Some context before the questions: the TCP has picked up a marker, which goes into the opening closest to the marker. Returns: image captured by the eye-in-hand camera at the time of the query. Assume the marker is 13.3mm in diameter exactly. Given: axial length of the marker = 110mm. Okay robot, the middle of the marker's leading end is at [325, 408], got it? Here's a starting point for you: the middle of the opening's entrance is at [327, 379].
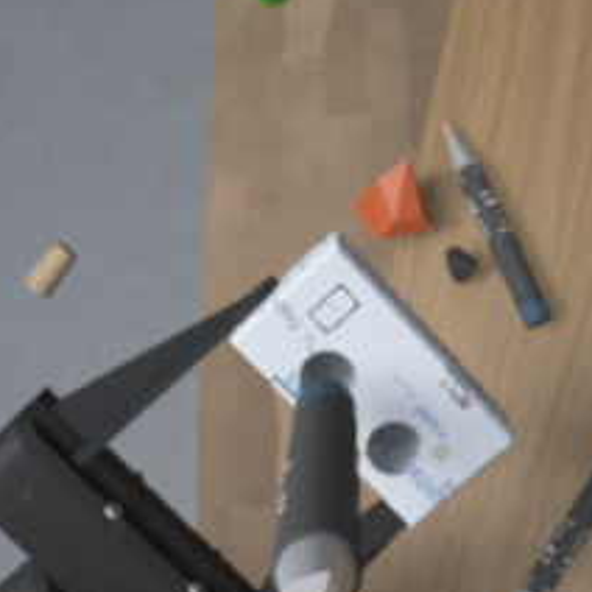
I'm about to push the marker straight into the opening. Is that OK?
Yes. It's lined up and straight, so push it straight in.
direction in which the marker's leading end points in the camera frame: [0.03, -0.32, 0.95]
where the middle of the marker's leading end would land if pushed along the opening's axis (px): [326, 379]
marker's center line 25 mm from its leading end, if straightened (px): [323, 445]
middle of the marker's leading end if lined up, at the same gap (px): [326, 408]
